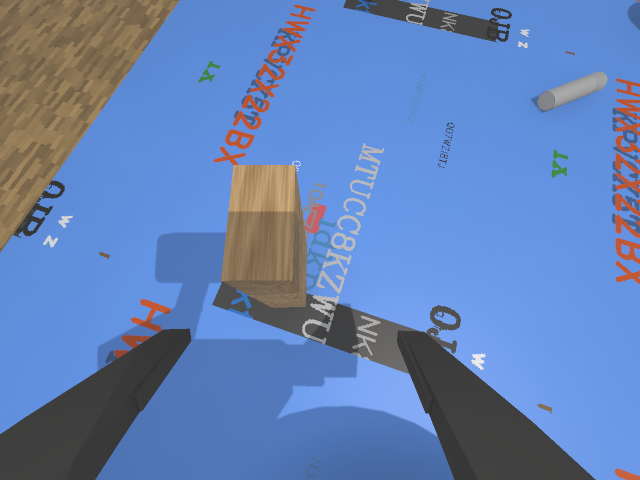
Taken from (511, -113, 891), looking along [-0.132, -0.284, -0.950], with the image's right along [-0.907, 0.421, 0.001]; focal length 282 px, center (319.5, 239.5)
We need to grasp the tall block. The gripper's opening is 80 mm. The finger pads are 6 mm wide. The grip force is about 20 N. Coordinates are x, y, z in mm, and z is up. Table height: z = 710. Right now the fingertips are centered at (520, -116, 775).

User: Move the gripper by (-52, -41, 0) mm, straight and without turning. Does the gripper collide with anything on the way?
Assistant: Yes

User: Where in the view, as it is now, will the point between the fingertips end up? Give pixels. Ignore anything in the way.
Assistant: (363, 196)
